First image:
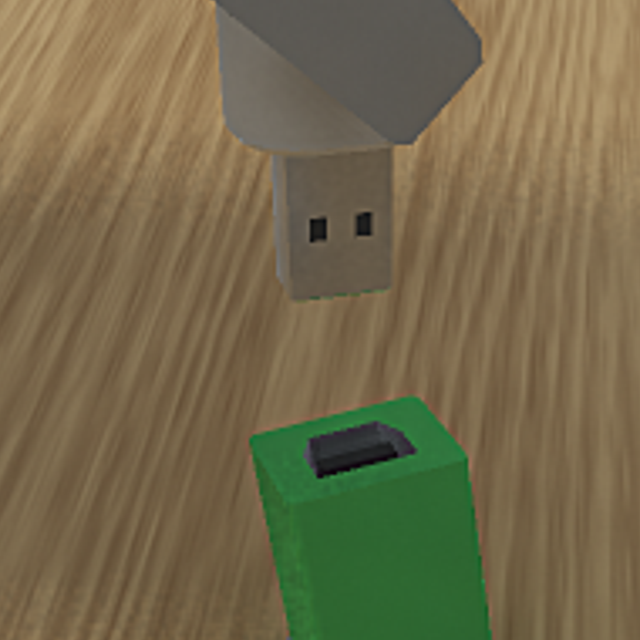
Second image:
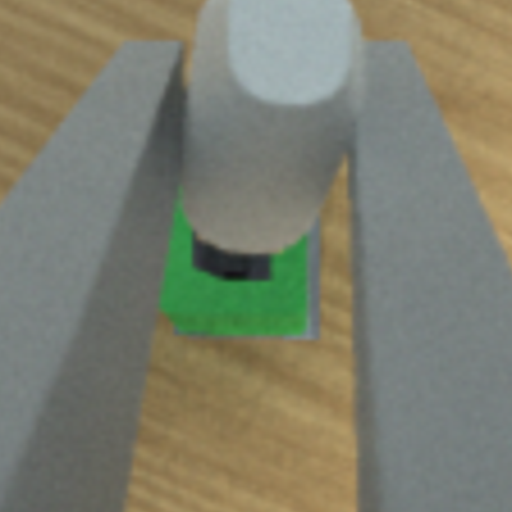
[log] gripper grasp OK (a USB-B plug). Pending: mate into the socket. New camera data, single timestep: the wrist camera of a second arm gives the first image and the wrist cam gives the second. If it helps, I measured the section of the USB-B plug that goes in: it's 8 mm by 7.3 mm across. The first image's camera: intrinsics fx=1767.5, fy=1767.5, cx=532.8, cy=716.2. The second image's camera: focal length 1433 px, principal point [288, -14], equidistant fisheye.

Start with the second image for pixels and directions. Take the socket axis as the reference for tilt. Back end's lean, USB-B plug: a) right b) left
a

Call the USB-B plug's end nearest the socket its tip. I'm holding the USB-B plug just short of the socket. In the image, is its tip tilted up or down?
Down

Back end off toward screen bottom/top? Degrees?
Toward screen top, 5.9°

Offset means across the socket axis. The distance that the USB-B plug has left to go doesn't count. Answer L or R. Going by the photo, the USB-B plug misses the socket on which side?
R

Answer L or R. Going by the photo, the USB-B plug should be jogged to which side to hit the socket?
L
